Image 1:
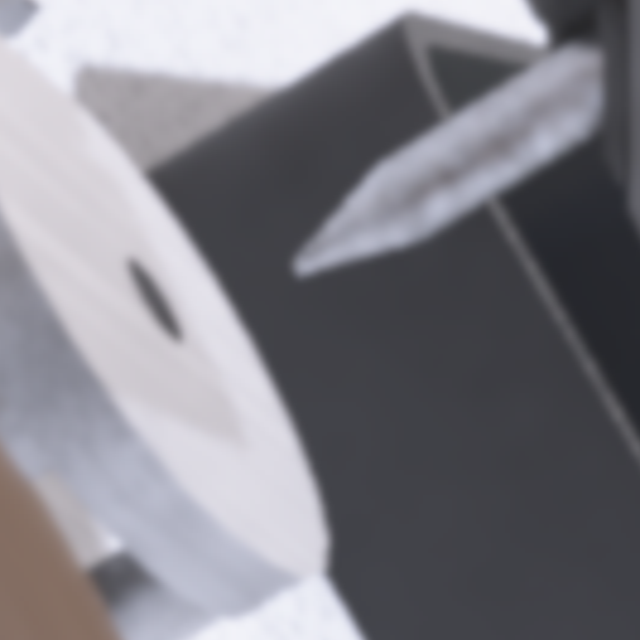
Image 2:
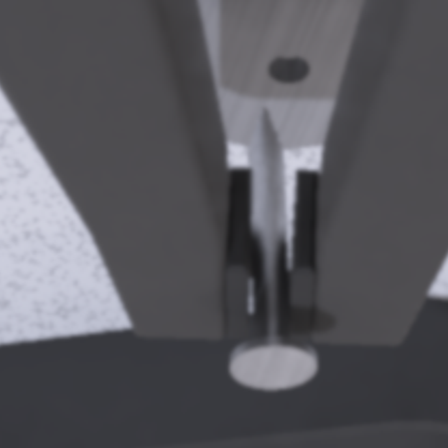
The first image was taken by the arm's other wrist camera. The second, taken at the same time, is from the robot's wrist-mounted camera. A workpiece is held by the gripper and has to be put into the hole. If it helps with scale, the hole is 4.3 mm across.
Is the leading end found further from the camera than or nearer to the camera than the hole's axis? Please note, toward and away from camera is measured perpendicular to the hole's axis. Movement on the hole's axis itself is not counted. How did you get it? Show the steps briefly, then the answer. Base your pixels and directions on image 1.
Image 1: leading end at (296, 268), hole at (155, 300)
Image 2: leading end at (264, 109), hole at (288, 69)
Let g be the gap along the axis, d the offset away from image 1's camera, and s the offset downward in image 1
s ≈ 2.0 mm
In image 1 it looks 5.7 mm out along the axis: 0.98 g + 0.22 d = 5.7
In image 2 it looks 3.8 mm out along the axis: 0.74 g + 0.65 d + 0.19 s = 3.8
Solving: g = 6.2 mm, d = -1.8 mm
Answer: Nearer
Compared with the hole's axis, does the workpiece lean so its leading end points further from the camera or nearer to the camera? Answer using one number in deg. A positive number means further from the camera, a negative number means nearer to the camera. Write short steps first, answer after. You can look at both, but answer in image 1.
If it were straight, the workpiece would be seen about 79° from end-on
It's seen about 83° from end-on
Its tail end leans 83 - 79 = 4° further from the camera, so its leading end points nearer to the camera
Answer: -4
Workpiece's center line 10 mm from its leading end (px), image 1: (497, 141)
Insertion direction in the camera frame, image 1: [-0.85, 0.51, 0.11]
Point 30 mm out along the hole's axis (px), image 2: (290, 313)
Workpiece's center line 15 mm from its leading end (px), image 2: (269, 235)
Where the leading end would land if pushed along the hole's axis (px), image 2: (264, 61)
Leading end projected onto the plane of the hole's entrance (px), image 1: (171, 345)
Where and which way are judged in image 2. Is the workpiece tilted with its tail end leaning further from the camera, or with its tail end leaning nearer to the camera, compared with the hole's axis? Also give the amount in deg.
3° further
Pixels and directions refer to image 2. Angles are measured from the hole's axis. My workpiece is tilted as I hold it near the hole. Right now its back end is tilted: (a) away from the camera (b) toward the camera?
a
